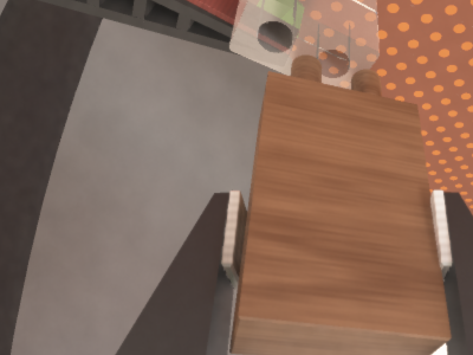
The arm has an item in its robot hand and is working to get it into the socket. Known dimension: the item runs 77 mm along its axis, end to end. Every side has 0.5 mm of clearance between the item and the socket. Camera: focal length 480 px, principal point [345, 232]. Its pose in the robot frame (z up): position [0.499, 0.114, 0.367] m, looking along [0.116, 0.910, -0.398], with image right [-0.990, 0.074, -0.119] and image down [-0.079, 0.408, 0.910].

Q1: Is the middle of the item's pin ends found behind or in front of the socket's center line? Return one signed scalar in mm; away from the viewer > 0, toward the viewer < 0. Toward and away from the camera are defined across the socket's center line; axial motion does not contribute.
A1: 6

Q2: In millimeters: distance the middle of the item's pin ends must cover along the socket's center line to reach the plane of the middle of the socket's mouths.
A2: 0 mm

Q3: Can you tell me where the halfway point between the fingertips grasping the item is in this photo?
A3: [337, 204]

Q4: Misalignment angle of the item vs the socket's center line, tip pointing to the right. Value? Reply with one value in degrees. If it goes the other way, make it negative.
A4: -1

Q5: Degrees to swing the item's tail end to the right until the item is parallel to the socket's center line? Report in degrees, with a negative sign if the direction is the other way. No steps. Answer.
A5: -1

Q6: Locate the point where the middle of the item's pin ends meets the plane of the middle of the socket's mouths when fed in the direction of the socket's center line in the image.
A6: [336, 72]

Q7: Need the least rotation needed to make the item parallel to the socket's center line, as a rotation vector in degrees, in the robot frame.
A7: [-2, 1, 0]

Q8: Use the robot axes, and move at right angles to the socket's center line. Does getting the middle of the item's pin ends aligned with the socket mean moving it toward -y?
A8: yes

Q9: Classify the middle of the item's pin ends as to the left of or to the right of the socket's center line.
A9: right

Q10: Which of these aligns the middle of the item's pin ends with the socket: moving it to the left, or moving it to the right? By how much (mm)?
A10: 9 mm left

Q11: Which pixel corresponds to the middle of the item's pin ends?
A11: [336, 73]

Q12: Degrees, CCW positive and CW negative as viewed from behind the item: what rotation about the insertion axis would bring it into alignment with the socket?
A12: -13°

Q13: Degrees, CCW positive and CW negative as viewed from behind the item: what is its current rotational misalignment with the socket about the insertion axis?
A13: 13°

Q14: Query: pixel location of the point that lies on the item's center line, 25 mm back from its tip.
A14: [336, 139]

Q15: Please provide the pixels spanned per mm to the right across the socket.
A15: 3.9

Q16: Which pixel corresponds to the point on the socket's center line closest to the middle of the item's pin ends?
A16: [304, 52]

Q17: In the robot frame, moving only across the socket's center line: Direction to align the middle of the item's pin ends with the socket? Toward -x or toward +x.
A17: +x

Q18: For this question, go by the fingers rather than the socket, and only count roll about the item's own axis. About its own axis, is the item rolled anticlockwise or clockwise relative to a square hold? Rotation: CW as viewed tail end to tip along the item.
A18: clockwise

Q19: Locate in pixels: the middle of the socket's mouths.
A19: [304, 51]

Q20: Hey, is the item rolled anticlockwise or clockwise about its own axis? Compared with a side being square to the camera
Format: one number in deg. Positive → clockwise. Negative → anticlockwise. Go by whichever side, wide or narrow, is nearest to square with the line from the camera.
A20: 15

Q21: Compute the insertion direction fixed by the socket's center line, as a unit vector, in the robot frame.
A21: [0.12, 0.15, -0.98]

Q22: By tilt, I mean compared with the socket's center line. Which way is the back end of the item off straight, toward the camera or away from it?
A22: Toward the camera, by 2°.

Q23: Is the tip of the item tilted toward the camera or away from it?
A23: away
